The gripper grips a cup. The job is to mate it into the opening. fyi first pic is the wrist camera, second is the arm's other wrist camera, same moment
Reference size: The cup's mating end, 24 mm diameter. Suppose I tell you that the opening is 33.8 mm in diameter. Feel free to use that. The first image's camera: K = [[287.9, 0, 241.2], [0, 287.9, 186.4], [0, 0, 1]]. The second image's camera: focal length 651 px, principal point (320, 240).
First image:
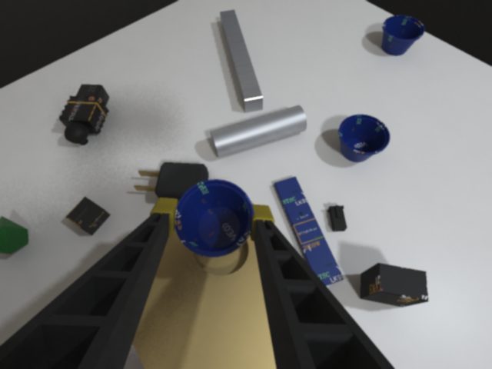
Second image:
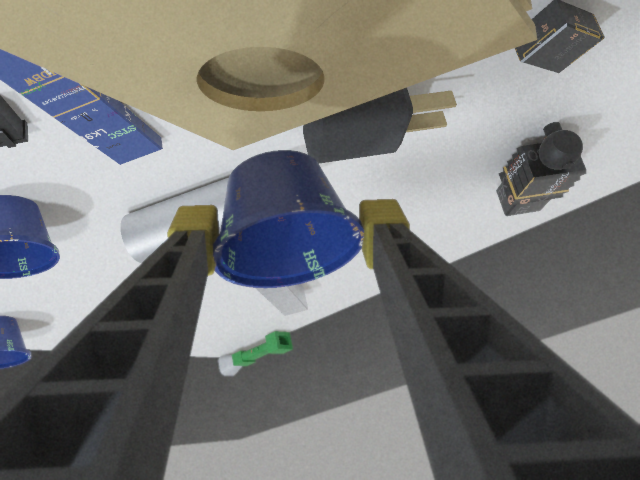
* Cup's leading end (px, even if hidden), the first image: (219, 226)
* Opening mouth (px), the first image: (221, 247)
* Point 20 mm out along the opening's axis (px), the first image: (223, 233)
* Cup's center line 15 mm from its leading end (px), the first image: (215, 219)
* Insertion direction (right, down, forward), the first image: [-0.11, 0.56, 0.82]
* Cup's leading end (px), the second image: (274, 179)
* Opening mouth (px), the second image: (261, 82)
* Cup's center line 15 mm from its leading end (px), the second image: (284, 229)
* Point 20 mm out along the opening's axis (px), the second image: (263, 151)
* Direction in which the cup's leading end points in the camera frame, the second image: [-0.20, -0.86, 0.47]
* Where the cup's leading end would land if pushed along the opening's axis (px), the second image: (271, 82)
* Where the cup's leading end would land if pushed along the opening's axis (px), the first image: (217, 247)

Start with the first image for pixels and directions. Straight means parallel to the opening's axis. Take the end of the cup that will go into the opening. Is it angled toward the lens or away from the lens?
Away from the lens

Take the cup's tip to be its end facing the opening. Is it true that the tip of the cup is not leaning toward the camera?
Yes

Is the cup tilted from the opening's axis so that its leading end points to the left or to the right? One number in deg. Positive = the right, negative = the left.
7

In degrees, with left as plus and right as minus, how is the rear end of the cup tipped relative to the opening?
+7°

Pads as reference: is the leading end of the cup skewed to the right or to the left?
Right

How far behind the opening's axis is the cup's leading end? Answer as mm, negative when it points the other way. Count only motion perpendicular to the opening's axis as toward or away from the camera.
0.1
